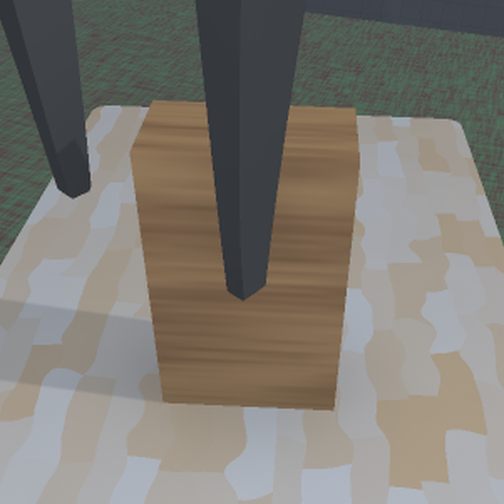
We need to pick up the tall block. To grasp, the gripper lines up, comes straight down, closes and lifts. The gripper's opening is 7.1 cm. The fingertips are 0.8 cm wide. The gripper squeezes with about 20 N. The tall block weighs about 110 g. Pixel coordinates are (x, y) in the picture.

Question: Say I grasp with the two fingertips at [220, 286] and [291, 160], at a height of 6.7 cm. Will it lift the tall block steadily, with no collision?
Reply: Yes.
